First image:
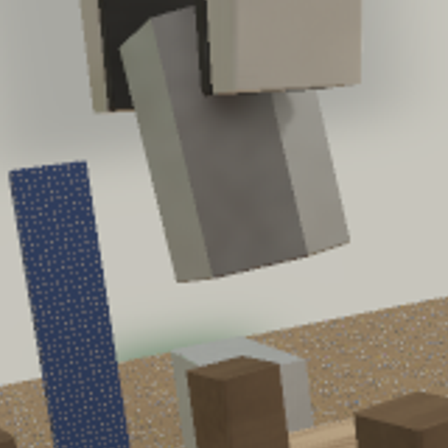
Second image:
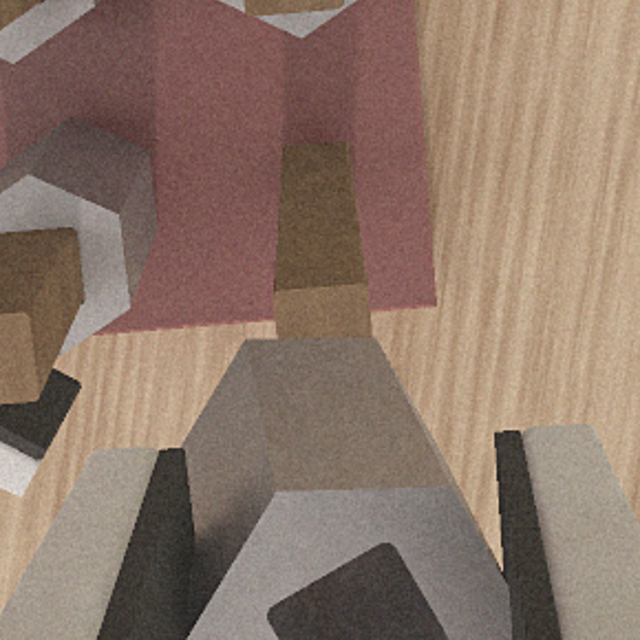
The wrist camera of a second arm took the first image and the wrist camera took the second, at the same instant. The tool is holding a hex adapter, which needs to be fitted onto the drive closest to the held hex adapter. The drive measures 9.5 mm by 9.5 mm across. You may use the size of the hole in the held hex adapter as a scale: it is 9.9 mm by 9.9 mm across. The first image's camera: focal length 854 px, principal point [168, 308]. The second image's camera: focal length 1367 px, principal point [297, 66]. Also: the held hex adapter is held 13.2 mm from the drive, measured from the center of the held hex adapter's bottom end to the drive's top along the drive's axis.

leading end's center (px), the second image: [308, 445]

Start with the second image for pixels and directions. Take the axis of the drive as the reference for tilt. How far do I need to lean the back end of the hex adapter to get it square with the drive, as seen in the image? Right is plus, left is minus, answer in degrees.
-6°

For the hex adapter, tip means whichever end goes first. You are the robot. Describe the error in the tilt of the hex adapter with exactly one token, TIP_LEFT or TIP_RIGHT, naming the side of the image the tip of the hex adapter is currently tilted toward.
TIP_LEFT
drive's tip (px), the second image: [324, 332]
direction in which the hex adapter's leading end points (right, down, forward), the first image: [0.24, 0.97, 0.07]
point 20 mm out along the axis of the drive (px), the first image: [212, 219]
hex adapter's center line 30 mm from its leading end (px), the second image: [356, 617]

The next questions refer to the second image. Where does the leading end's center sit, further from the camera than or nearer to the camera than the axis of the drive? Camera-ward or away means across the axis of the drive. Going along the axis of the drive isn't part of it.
further
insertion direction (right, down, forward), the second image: [0.00, -0.18, 0.98]
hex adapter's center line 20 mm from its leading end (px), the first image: [227, 115]

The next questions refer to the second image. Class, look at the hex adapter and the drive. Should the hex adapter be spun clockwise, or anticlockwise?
clockwise
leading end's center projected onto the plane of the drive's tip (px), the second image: [307, 386]

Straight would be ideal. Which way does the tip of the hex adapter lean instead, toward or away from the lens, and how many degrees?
Away from the lens, 3°

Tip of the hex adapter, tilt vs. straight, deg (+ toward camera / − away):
-3°
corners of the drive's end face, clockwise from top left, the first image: [184, 370], [241, 355], [281, 363], [221, 380]
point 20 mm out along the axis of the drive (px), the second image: [327, 419]
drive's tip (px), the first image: [232, 367]
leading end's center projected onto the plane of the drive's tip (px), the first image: [274, 360]
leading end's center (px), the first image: [262, 263]

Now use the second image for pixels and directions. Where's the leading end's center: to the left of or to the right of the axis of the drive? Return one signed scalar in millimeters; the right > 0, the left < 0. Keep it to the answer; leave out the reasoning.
-1.8
